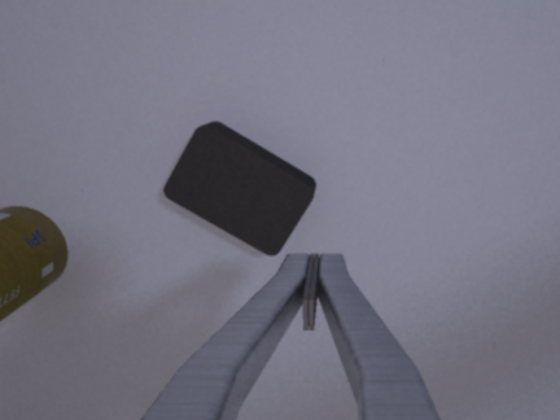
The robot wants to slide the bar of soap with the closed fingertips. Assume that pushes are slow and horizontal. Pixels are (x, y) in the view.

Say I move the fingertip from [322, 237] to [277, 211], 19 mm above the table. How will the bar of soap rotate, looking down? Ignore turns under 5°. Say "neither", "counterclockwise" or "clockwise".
neither

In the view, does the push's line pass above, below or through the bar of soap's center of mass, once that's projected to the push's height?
Through it

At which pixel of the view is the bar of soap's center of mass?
[243, 187]

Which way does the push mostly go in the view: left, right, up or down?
left
